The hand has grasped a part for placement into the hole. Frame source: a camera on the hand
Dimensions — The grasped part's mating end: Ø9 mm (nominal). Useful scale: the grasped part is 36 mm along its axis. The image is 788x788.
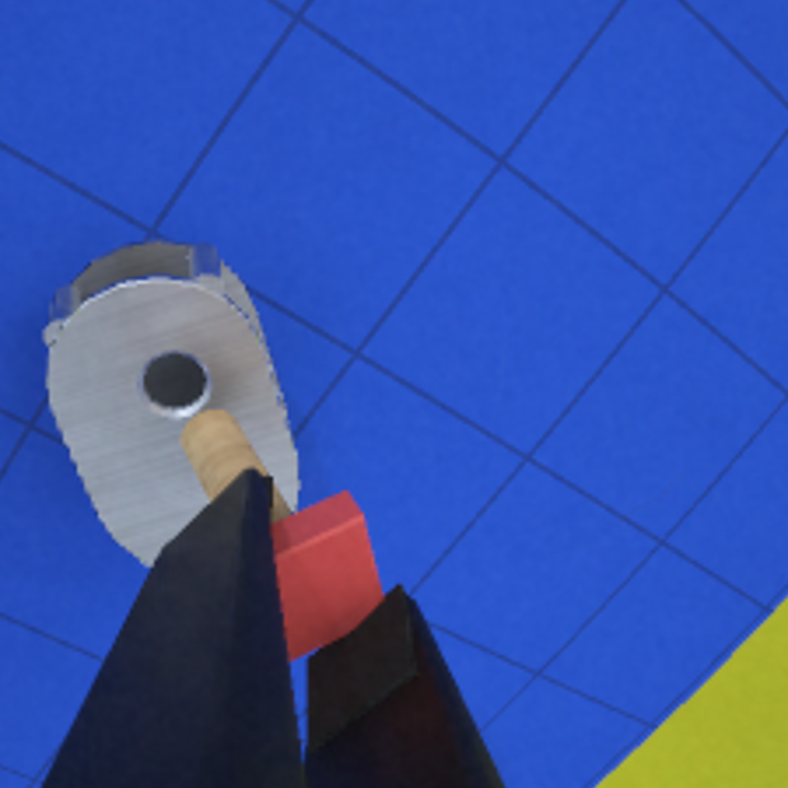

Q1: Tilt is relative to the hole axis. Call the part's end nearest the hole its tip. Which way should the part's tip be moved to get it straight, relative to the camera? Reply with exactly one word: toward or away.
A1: away
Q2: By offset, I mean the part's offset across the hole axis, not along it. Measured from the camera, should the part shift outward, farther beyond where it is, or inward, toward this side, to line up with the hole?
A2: Inward
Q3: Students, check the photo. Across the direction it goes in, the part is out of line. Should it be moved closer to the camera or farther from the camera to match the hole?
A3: Closer
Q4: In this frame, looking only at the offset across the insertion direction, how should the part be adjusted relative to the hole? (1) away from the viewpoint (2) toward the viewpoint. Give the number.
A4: 2
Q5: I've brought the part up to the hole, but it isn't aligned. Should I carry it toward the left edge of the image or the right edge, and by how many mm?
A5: The left edge, 4.7 mm
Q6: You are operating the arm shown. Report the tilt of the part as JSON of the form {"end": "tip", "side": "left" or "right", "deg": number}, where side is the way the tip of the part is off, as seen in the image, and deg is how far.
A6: {"end": "tip", "side": "left", "deg": 15}
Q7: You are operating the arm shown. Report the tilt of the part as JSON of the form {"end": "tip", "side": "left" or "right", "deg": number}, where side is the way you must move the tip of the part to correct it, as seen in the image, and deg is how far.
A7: {"end": "tip", "side": "right", "deg": 15}
